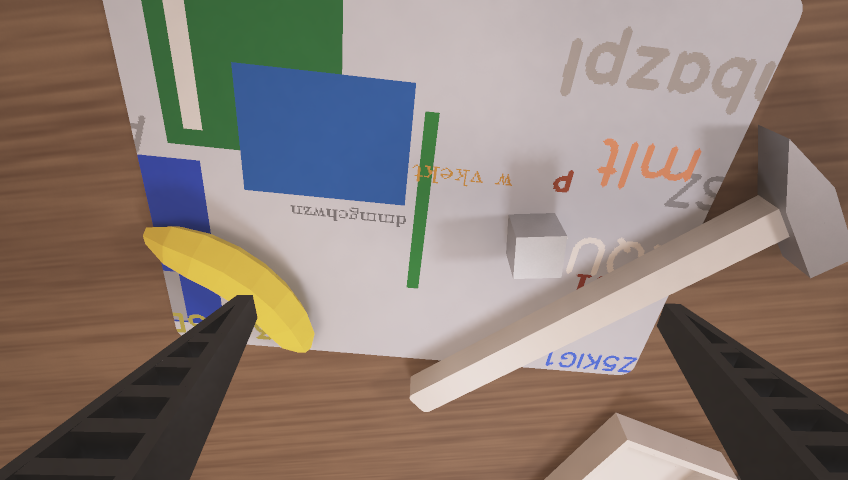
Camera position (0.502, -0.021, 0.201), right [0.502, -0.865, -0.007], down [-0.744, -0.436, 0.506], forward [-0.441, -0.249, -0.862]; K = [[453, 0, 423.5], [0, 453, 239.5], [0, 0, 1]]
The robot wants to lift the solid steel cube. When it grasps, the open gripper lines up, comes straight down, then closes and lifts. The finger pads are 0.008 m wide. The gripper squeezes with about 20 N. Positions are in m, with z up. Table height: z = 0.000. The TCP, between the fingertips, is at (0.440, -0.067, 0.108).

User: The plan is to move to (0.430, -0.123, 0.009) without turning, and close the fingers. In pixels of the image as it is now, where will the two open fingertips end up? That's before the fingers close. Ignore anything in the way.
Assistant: (424, 239) and (640, 243)

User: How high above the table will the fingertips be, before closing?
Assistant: 0.009 m

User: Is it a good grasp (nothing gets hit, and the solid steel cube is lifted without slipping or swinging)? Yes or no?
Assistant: Yes

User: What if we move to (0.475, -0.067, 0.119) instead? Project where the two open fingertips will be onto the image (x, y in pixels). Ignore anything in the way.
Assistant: (293, 227) and (807, 238)

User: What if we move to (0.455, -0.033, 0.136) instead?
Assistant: (49, 279) and (652, 291)
